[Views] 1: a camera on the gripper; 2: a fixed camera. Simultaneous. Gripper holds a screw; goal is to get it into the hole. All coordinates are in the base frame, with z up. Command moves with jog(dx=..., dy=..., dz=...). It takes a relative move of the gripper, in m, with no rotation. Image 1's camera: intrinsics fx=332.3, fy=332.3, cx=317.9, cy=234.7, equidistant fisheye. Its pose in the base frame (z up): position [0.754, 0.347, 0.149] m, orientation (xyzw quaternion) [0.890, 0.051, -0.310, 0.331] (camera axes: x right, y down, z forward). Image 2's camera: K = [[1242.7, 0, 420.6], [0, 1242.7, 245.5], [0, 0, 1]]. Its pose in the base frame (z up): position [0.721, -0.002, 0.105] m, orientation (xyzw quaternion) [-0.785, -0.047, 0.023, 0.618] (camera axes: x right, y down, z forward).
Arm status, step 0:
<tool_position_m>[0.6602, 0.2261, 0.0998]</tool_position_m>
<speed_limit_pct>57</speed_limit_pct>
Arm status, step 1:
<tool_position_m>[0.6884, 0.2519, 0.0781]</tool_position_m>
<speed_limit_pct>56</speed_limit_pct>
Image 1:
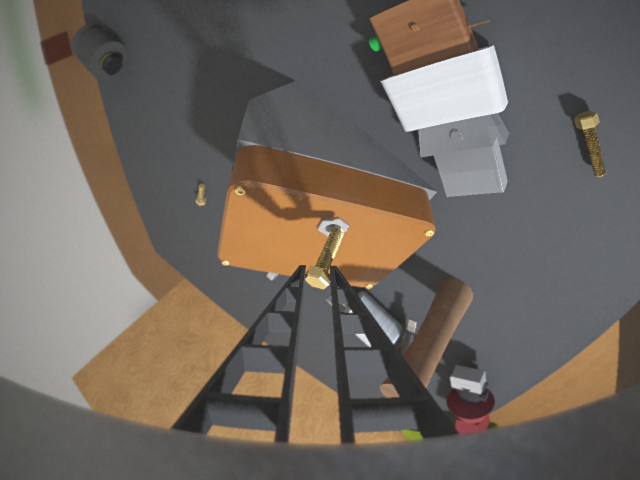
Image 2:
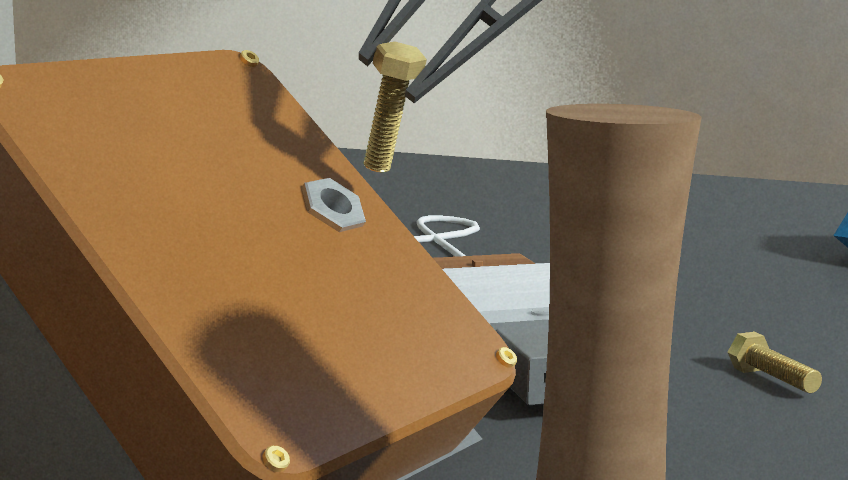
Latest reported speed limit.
56%
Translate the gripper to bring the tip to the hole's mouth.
jog(dx=-0.0077, dy=-0.0060, dz=-0.0066)
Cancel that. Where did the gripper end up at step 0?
[0.6602, 0.2261, 0.0998]
